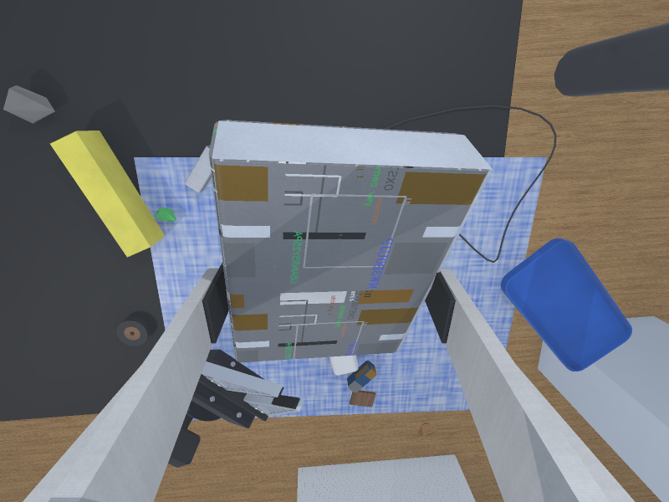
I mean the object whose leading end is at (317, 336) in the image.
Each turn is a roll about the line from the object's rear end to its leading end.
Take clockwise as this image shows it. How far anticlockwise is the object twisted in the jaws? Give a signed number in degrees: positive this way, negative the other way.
8
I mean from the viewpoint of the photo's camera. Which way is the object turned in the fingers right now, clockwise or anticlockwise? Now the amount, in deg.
8° anticlockwise
